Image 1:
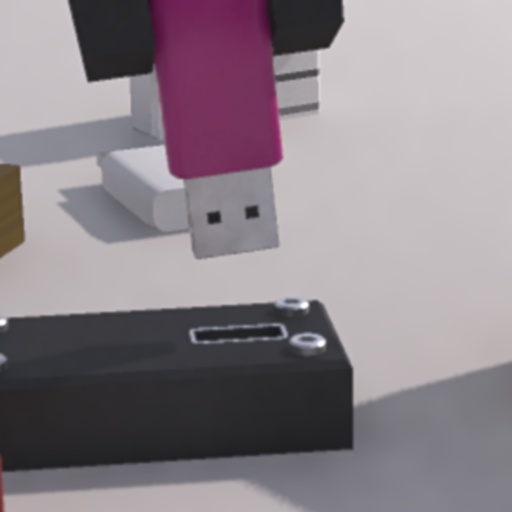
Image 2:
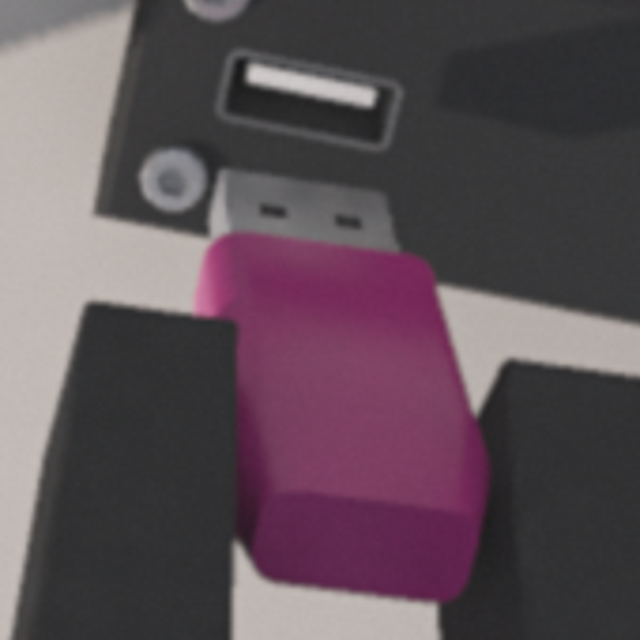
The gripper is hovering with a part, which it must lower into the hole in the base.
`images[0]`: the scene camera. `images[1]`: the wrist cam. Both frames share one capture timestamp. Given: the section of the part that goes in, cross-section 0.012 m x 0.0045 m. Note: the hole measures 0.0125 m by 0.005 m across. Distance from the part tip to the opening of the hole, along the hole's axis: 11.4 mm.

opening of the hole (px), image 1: (238, 333)
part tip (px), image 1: (235, 249)
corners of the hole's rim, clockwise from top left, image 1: (192, 330), (280, 325), (284, 337), (195, 342)
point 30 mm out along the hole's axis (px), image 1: (233, 124)
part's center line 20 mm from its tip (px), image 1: (219, 109)
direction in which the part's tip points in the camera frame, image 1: [0.12, 0.91, 0.39]
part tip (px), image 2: (296, 207)
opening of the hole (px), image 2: (308, 100)
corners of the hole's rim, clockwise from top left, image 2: (234, 54), (397, 87), (382, 146), (221, 113)
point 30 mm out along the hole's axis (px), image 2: (312, 294)
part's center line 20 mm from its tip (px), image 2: (325, 353)
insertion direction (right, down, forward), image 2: [0.04, -0.35, 0.94]
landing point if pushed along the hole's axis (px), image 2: (296, 139)
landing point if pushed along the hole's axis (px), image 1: (237, 325)
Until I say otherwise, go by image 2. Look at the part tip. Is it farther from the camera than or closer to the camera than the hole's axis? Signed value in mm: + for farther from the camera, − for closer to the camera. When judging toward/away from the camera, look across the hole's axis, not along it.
3.2
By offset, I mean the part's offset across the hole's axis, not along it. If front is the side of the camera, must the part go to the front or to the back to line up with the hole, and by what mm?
To the front, 3.2 mm.
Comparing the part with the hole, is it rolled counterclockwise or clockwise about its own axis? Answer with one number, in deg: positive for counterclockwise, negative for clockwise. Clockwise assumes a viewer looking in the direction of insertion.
1
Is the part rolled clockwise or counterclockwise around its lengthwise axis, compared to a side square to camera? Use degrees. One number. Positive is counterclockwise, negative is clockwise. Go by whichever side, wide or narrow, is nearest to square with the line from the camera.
-22
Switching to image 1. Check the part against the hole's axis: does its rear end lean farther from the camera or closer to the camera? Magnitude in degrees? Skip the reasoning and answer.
1° closer
